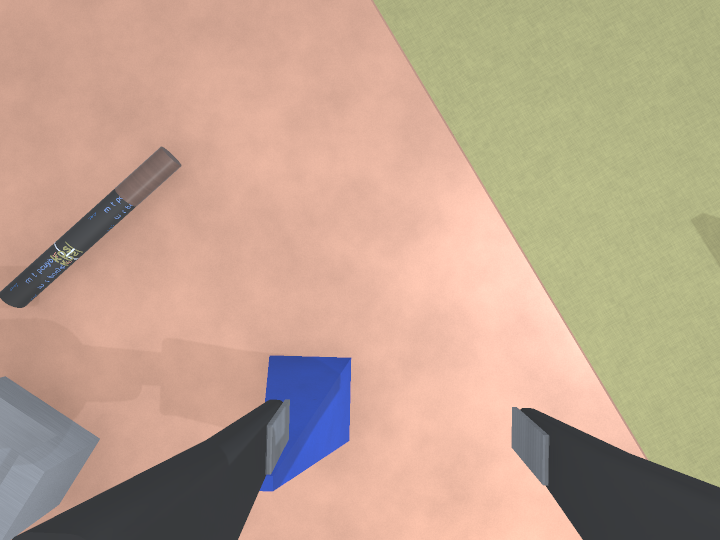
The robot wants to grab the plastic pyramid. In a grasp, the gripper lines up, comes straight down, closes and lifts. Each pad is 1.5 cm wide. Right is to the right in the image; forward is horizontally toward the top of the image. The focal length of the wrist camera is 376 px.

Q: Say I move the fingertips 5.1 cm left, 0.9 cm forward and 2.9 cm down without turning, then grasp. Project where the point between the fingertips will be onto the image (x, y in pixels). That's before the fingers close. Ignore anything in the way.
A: (281, 375)

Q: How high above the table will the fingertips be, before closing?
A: 8.1 cm

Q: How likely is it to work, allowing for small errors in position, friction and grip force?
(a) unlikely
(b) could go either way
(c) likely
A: a
